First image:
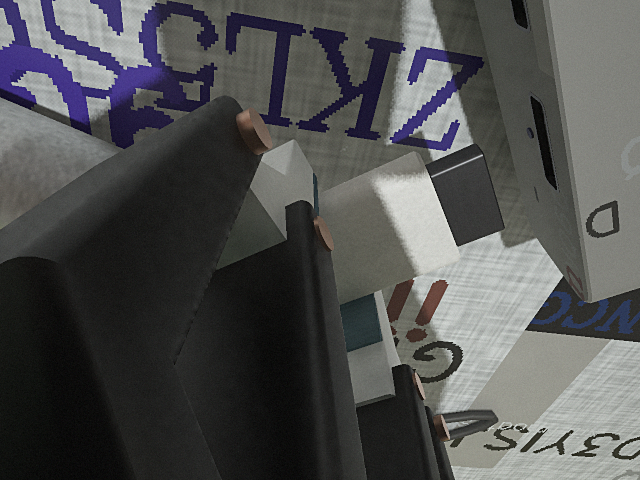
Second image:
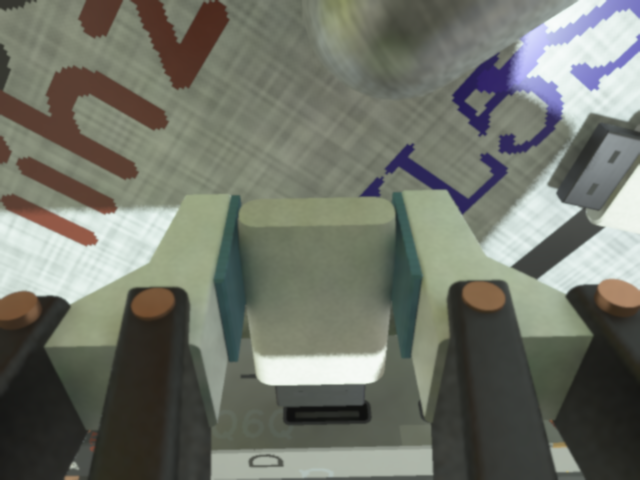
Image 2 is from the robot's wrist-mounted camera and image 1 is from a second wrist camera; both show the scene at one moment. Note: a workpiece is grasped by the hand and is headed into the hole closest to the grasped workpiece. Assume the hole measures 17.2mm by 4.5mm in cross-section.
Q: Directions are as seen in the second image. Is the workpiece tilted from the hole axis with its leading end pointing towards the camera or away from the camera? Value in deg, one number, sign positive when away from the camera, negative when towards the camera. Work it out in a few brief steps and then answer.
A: Leading end at (320, 397)
30 mm back along its center line: (318, 282)
If it were straight, that would be at (318, 282)
The difference has a component of 0.0 px away from the camera
At about 4.32 px/mm, that's 0.0 / 4.32 = 0.0 mm
Its back end leans asin(0.0 / 30) = 0° that way
Answer: 0
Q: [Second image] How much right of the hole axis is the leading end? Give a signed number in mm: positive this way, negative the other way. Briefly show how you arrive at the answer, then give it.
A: Leading end at (320, 397), hole at (327, 412)
Gap along the axis ≈ 10.3 mm
Pushed straight in, it lands at (321, 427)
Its miss has a component of 6.2 px left
Scale that way ≈ 4.83 px/mm
Offset = 6.2 / 4.83 = 1.3 mm
Answer: -1.3
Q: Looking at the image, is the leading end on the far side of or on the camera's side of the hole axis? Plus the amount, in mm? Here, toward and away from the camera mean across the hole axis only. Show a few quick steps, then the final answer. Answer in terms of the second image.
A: The second image: leading end at (320, 397), hole at (327, 412)
The first image: leading end at (491, 187), hole at (544, 145)
Let g be the gap along the axis, d the offset away from the second image's camera, and s the offset to the right in the second image
s ≈ -1.3 mm
In the second image it looks 2.7 mm out along the axis: 0.56 g + 0.83 d + 0.01 s = 2.7
In the first image it looks 9.3 mm out along the axis: 0.97 g + 0.21 d - 0.15 s = 9.3
Solving: g = 10.2 mm, d = -3.6 mm
Answer: camera's side, 3.6 mm
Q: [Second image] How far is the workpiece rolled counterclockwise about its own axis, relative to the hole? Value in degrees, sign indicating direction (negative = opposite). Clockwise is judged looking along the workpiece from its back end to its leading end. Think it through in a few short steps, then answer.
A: Across its leading end, its midline runs from (277, 398) to (363, 396)
Matched to the hole, that would run from (277, 398) to (363, 396)
So it's rolled about 0°
Answer: 0
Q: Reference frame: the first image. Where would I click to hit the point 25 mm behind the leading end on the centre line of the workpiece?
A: (353, 243)
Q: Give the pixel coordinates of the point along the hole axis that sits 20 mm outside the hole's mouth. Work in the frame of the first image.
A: (427, 193)
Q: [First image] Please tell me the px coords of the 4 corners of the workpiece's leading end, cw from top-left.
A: (475, 141), (483, 152), (506, 230), (497, 217)
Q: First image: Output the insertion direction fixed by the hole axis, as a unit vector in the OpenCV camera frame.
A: [0.89, -0.37, -0.27]
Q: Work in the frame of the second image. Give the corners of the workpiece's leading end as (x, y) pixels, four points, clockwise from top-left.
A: (277, 389), (363, 387), (364, 405), (276, 407)
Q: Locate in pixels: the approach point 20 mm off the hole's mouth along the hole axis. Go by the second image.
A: (326, 349)
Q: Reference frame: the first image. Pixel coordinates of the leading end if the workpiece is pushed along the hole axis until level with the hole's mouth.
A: (555, 161)
